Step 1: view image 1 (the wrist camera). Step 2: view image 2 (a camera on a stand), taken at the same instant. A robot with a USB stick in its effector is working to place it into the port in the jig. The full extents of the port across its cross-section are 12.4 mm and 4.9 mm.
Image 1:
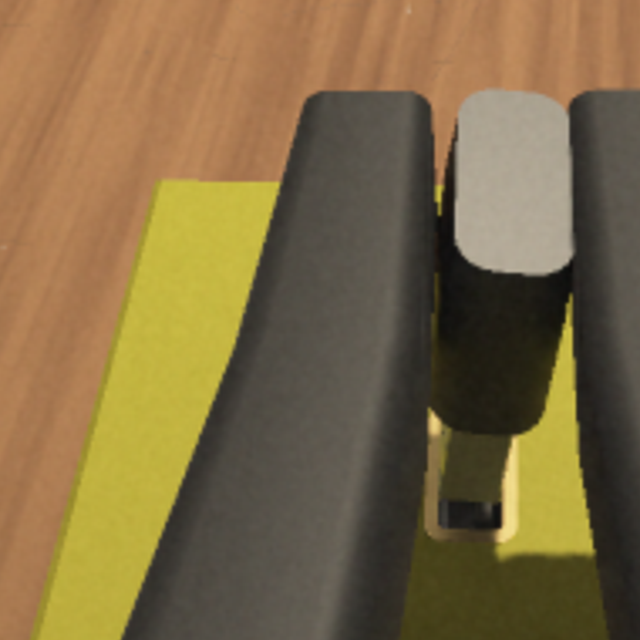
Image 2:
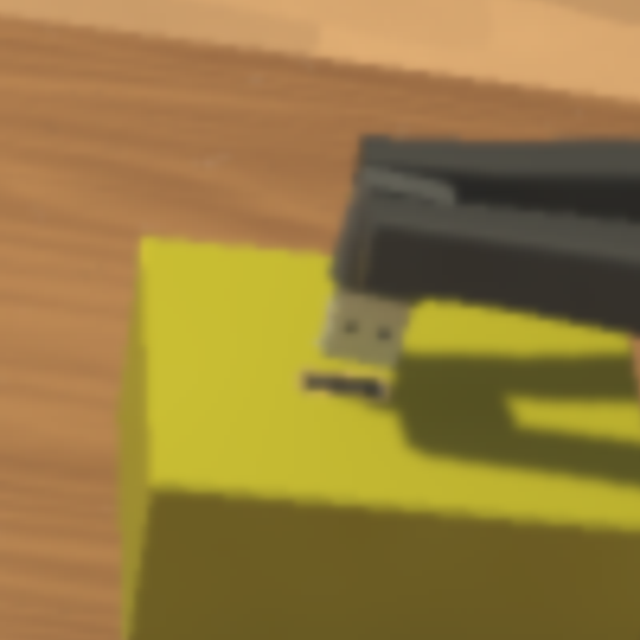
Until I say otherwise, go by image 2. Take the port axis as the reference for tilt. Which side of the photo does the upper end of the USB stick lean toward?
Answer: The right.
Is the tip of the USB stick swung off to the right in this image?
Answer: No.
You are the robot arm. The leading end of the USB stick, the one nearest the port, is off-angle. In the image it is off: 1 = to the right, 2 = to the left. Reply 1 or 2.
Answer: 2
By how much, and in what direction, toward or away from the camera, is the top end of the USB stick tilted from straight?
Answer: 8° away from the camera
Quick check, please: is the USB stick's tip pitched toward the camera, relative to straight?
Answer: Yes
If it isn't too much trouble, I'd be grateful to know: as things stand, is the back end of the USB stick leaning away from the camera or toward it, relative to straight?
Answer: Away
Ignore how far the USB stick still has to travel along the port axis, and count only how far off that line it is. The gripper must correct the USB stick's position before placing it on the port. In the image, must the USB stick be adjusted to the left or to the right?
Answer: To the left
